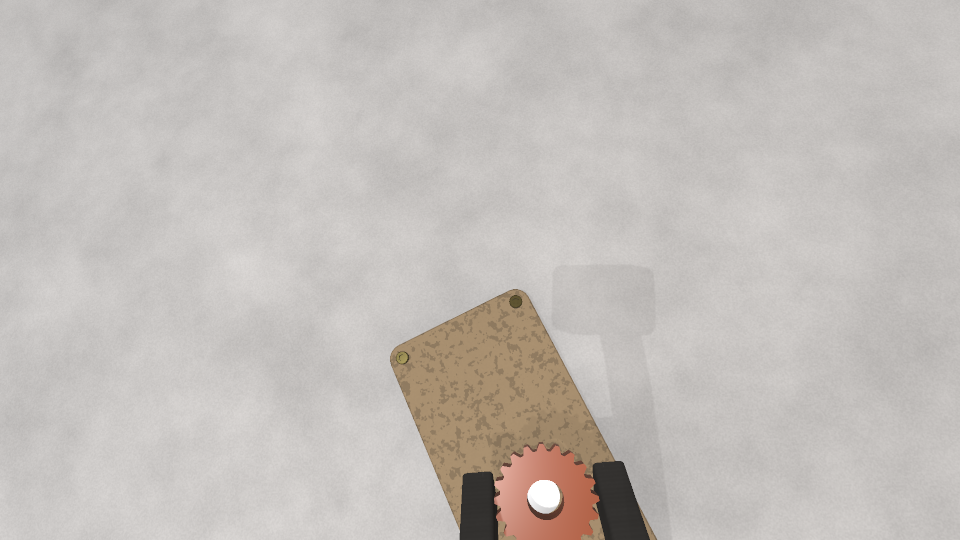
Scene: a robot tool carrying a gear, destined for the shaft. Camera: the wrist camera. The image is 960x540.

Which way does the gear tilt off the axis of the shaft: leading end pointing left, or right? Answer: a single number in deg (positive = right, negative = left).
0
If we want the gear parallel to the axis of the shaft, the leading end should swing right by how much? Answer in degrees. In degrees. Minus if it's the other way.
0
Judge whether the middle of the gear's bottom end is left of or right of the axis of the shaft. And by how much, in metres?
Right, 0.0005 m
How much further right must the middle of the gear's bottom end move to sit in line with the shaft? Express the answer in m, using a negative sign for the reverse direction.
-0.0005
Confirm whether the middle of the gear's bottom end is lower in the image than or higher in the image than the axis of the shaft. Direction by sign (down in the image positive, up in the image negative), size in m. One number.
-0.0003
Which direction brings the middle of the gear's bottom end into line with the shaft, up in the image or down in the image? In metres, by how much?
Down, 0.0003 m
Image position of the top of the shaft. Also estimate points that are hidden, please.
(542, 495)
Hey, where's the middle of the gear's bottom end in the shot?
(544, 494)
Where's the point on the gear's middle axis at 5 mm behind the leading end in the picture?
(545, 497)
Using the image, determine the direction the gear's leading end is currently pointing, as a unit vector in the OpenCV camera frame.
[0.12, 0.27, 0.95]
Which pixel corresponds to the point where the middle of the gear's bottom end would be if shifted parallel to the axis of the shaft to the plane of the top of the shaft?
(544, 494)
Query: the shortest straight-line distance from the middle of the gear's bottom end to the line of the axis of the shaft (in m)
0.0006 m
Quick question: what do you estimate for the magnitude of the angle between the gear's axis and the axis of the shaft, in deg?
1°
